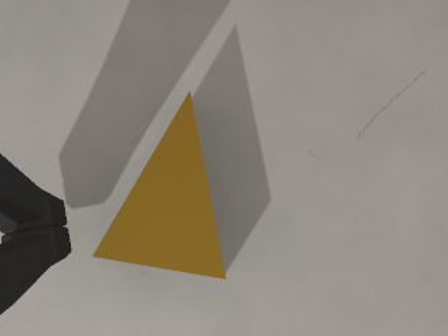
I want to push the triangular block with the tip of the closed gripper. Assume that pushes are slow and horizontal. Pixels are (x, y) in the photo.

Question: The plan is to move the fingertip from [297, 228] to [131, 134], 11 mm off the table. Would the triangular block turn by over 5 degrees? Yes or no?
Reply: Yes
